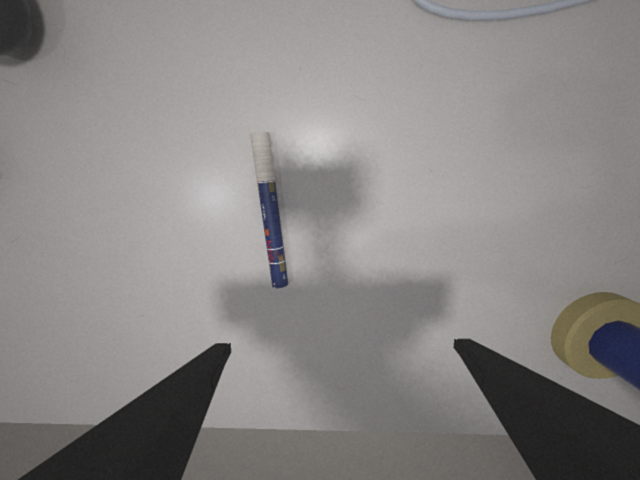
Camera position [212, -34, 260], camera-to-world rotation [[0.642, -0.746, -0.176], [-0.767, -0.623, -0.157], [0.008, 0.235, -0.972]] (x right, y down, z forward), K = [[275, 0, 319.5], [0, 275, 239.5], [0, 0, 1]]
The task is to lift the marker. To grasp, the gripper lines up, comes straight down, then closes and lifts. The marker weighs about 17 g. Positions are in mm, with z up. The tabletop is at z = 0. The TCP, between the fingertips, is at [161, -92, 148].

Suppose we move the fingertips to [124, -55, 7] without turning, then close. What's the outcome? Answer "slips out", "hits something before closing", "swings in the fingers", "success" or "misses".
success

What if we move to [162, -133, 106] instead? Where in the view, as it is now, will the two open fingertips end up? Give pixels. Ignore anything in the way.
[305, 340] and [467, 337]

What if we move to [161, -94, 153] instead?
[231, 355] and [461, 351]

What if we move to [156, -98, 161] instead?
[225, 380] and [467, 375]

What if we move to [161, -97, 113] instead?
[255, 314] and [429, 311]

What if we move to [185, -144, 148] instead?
[351, 373] and [566, 369]

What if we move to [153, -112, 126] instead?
[263, 351] and [447, 348]

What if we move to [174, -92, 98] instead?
[268, 283] and [430, 280]

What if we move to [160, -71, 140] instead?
[198, 312] and [413, 308]
